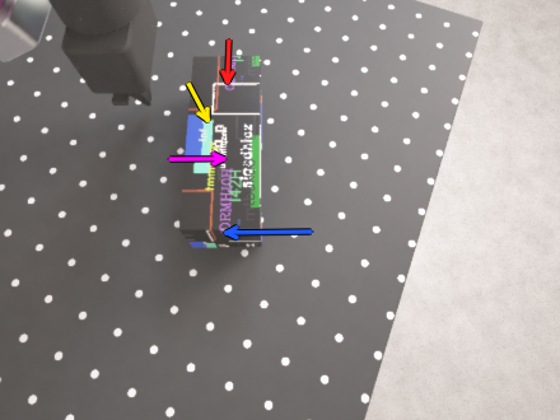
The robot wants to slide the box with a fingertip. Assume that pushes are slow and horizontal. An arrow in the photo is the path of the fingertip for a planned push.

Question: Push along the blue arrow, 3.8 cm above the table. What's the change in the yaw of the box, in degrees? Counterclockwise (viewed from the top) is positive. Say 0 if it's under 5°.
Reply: -15
